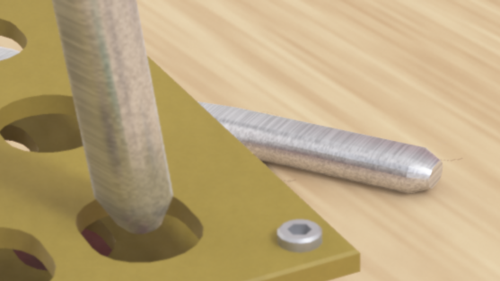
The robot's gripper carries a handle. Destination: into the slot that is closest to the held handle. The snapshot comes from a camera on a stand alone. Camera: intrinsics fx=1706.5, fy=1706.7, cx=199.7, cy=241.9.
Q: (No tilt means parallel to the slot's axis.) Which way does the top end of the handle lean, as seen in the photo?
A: Left

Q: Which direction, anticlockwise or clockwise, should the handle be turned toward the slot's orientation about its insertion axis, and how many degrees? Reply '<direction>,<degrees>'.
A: clockwise,12

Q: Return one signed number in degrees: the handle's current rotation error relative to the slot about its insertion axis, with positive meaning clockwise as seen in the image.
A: -12

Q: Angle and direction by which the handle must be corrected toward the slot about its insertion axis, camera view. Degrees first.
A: 12° clockwise
